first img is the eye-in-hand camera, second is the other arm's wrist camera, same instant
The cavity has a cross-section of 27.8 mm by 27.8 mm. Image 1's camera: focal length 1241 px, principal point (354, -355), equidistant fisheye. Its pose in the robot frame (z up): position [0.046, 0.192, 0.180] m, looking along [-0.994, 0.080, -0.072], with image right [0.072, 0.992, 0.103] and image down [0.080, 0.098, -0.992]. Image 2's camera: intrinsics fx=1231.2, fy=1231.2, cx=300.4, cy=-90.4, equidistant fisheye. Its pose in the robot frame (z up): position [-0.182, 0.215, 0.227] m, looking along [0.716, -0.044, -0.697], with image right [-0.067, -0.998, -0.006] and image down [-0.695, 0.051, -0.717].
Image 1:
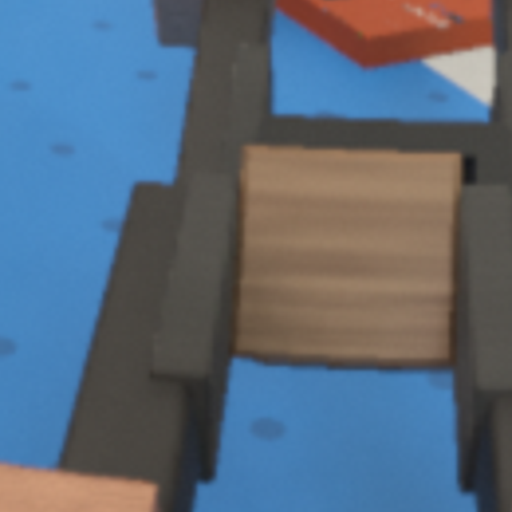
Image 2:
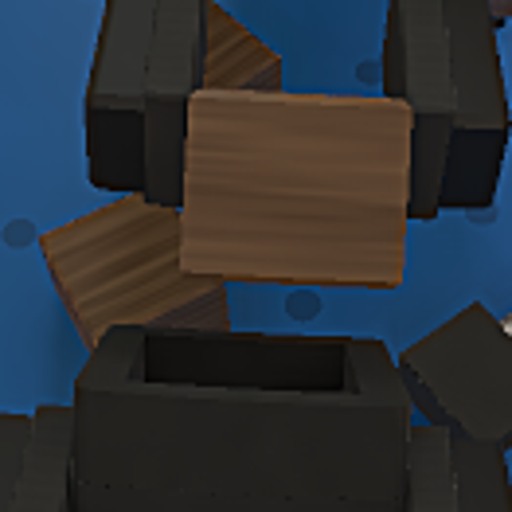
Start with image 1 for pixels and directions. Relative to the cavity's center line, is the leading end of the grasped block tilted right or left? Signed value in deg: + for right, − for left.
0
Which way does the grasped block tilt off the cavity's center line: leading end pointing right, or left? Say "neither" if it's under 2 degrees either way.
neither
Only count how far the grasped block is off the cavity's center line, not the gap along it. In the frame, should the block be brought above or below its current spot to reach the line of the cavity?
Above
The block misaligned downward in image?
Yes
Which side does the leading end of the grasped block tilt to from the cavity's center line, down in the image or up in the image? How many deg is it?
0 degrees
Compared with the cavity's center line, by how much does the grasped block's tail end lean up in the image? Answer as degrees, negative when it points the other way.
0
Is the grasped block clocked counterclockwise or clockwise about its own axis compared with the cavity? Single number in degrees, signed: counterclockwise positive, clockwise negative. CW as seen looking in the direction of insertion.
0
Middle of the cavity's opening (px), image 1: (382, 243)
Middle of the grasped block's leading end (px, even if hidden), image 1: (346, 271)
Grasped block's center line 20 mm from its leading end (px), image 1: (346, 258)
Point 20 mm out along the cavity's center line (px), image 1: (386, 227)
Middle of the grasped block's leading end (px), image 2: (288, 269)
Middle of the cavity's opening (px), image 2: (244, 362)
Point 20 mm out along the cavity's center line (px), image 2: (252, 209)
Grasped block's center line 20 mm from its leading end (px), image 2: (296, 119)
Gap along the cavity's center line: 12 mm
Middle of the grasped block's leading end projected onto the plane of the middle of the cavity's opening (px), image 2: (283, 355)
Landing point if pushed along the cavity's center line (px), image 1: (346, 277)
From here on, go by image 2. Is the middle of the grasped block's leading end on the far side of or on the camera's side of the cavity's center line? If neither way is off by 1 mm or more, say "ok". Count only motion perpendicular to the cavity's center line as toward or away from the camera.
Far side
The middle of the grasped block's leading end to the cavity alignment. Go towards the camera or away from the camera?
Towards
